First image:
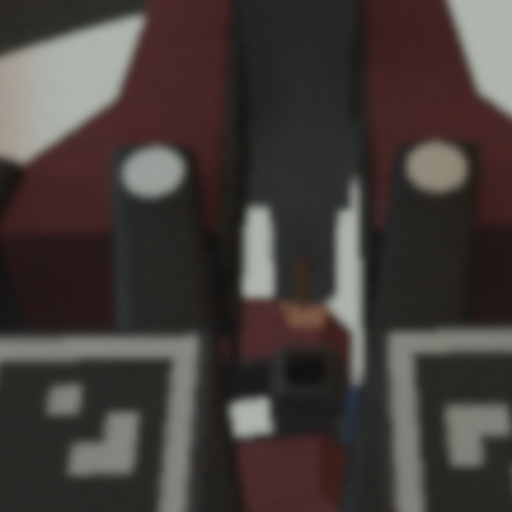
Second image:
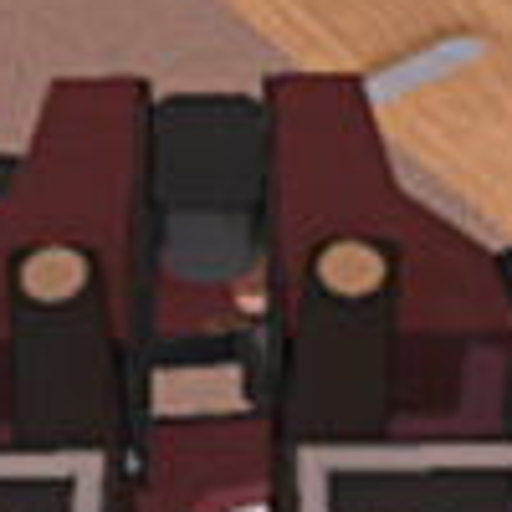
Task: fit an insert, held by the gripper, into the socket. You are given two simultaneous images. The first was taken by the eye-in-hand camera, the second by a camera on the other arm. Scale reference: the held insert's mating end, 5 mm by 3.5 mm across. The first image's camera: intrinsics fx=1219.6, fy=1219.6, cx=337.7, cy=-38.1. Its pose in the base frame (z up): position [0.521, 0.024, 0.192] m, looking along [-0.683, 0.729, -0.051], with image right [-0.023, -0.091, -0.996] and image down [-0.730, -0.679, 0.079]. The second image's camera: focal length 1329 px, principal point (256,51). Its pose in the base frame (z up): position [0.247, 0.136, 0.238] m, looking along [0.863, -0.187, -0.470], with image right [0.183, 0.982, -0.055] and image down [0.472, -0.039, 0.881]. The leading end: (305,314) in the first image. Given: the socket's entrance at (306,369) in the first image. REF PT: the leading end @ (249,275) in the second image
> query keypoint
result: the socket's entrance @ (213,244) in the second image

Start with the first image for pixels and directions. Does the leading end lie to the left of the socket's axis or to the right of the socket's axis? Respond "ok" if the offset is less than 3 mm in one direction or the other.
ok
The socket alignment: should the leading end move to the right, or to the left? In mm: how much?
left, 0.3 mm
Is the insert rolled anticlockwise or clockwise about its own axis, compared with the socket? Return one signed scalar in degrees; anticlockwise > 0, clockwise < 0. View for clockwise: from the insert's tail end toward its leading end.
-2
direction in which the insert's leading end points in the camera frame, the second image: [-0.11, -0.45, -0.89]
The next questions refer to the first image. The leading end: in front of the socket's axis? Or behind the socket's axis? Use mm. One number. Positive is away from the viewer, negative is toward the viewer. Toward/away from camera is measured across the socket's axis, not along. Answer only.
+3.5
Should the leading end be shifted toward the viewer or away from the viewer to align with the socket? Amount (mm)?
toward, 3.5 mm
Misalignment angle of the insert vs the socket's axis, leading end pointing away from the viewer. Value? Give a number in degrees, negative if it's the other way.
-6
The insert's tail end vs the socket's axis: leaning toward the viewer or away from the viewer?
away
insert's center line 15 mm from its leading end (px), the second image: (263,313)
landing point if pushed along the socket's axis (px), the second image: (249,242)
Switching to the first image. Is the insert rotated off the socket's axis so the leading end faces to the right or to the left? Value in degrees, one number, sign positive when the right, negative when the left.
-1
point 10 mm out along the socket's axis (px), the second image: (216,275)
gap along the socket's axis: 10.6 mm
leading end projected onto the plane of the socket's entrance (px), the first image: (307,342)
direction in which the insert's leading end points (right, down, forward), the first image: [-0.01, 0.68, 0.73]
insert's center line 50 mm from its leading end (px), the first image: (301,75)
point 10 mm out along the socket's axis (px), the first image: (304,343)
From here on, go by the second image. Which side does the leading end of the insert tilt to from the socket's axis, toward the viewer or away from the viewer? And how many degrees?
0°
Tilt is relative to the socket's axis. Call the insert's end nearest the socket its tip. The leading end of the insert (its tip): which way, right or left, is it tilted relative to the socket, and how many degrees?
Left, 6°
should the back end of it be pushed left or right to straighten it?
left
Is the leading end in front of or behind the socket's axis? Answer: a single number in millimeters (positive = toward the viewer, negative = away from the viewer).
0.0
